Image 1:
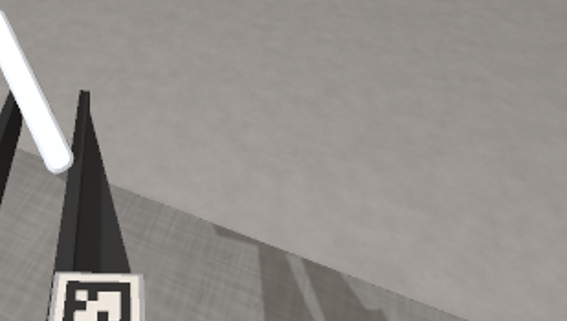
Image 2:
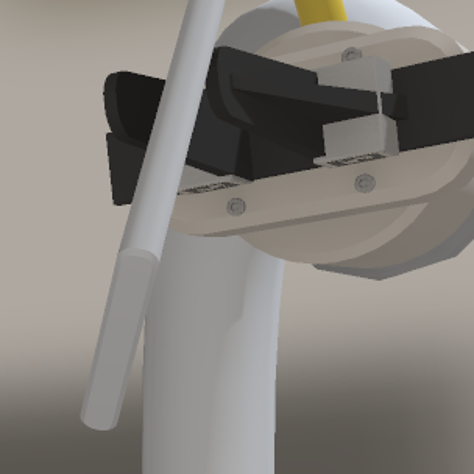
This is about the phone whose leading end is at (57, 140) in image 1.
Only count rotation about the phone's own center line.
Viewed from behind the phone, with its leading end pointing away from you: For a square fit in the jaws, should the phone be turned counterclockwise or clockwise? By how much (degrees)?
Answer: 29° clockwise
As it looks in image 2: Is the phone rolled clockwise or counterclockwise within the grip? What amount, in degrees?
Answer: 29° clockwise
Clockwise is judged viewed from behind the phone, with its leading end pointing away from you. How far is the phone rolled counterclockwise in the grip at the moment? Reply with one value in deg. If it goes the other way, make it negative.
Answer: 29
